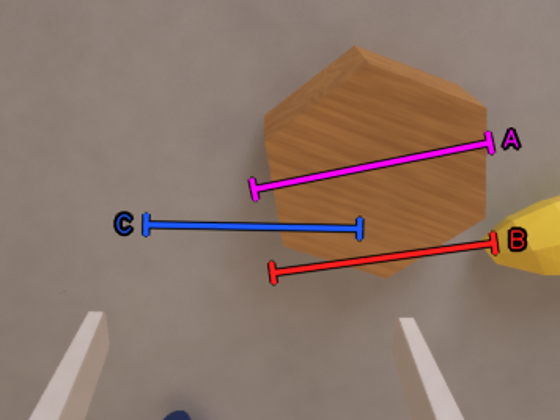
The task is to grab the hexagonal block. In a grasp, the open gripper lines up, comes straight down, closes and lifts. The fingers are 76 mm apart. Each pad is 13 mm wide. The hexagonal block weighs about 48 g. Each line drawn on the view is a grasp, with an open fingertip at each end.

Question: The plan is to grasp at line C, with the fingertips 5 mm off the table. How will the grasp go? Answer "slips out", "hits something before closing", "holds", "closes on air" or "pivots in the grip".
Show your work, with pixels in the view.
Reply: Open fingertips: [146, 224] and [359, 228]
Way in: a finger hits the hexagonal block at [368, 272].
Answer: hits something before closing
